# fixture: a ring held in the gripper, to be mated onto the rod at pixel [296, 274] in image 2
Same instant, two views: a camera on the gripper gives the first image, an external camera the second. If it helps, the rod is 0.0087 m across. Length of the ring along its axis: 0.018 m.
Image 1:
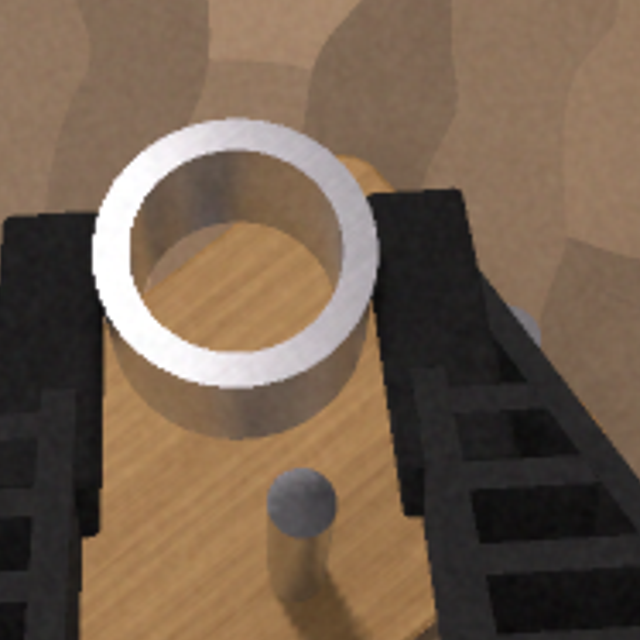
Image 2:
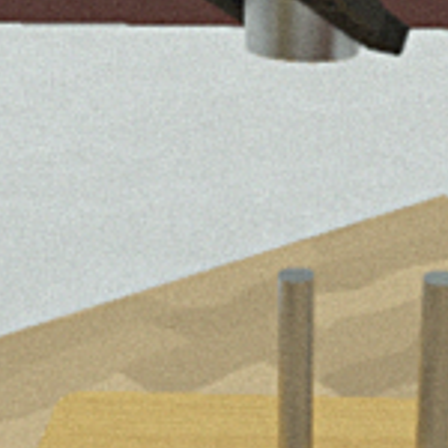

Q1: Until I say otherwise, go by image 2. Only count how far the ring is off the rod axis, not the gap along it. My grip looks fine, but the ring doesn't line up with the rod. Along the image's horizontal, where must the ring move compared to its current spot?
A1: To the left of it.
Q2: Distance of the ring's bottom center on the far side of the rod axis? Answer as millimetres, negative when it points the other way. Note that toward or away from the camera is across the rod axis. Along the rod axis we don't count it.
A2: 12
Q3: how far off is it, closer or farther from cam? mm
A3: farther, 12 mm
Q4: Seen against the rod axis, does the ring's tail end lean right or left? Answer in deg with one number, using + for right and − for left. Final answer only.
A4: 2
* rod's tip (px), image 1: [302, 503]
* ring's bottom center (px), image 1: [238, 314]
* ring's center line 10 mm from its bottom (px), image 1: [236, 280]
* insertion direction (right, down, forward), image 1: [0.04, 0.32, 0.95]
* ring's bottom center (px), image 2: [302, 49]
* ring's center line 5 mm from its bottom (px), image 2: [303, 27]
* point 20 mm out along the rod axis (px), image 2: [296, 192]
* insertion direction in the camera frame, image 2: [-0.02, 0.91, 0.42]
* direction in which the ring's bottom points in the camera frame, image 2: [-0.05, 0.92, 0.39]
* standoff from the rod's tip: 49 mm
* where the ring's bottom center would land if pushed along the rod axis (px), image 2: [301, 253]
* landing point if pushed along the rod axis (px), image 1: [244, 423]
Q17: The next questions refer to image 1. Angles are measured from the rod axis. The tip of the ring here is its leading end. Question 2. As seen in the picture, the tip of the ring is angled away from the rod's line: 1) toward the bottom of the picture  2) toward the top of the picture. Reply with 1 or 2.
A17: 1
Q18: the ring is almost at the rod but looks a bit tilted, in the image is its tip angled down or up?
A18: its tip is angled down.
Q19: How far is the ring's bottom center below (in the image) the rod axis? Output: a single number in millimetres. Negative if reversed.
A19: -10
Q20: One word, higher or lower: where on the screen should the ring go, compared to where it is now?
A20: lower
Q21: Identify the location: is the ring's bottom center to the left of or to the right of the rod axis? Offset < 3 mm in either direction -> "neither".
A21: left
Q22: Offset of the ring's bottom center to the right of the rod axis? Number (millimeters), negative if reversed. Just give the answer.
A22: -7
